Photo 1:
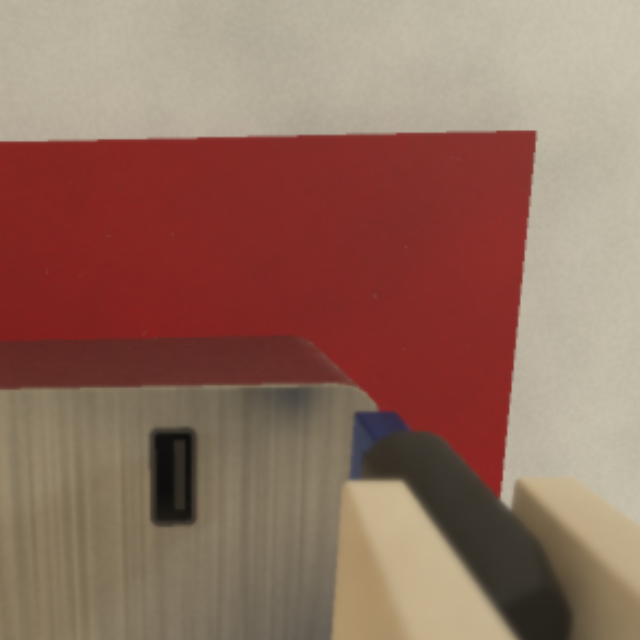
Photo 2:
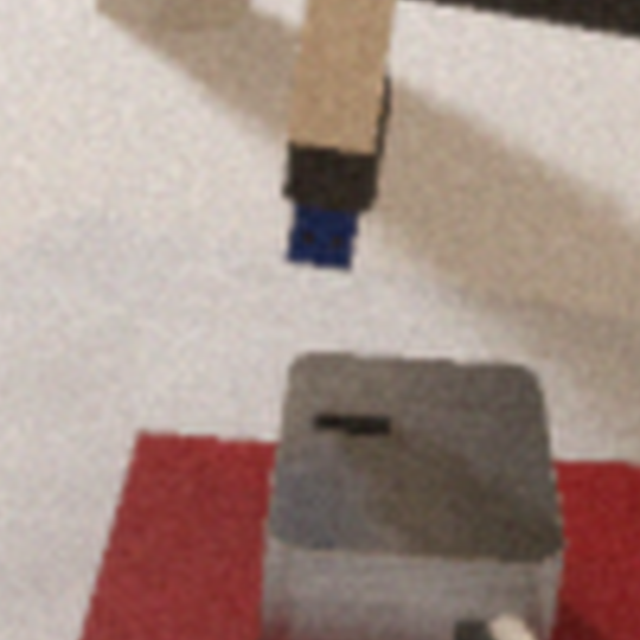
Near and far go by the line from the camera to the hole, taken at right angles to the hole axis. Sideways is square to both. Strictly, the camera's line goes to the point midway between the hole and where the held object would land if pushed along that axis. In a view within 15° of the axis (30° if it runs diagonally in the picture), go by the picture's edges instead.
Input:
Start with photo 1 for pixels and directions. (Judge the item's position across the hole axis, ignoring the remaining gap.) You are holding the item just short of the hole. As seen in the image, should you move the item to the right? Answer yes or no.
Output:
No
